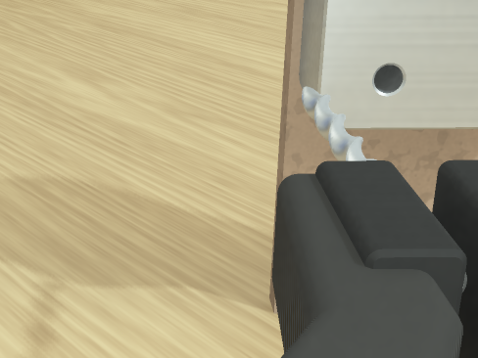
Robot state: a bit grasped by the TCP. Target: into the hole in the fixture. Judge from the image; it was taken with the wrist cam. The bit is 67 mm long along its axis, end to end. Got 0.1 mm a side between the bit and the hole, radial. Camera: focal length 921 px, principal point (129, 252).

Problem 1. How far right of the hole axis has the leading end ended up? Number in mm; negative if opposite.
-12.3
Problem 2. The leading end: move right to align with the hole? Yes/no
Yes
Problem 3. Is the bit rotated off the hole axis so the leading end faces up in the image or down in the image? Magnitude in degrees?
0 degrees
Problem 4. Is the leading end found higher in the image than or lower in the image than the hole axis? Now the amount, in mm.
2.2 mm lower
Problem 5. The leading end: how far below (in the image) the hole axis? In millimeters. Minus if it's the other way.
2.2
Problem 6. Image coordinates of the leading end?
(312, 96)
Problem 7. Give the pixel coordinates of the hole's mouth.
(389, 79)
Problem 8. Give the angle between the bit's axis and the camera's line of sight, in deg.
18
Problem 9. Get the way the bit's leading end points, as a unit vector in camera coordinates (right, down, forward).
[0.00, -0.41, 0.91]
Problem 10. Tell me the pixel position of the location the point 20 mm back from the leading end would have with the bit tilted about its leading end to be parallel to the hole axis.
(338, 133)
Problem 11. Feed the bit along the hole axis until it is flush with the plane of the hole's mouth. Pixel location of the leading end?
(310, 92)
